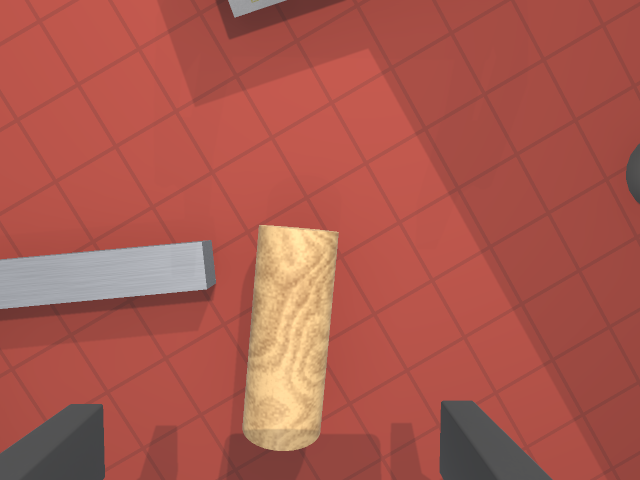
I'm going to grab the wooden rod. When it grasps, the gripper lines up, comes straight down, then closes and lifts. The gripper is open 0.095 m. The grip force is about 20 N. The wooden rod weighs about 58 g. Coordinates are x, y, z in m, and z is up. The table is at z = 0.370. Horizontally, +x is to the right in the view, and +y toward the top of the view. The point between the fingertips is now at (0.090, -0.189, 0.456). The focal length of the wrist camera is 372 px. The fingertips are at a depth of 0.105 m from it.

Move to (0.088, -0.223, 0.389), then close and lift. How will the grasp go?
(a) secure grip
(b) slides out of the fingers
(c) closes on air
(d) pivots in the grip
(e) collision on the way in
a

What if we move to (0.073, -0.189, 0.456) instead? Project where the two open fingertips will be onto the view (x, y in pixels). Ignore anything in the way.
(41, 442) and (380, 438)

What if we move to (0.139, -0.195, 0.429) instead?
(287, 410) and (548, 407)

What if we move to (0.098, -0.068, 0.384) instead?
(201, 91) and (408, 94)

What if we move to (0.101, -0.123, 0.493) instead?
(38, 196) and (577, 199)

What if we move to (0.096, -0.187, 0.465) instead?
(107, 453) and (475, 448)

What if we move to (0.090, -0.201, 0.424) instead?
(152, 422) and (410, 419)

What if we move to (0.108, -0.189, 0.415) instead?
(208, 379) and (450, 377)

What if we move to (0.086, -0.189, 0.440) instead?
(119, 413) and (413, 410)
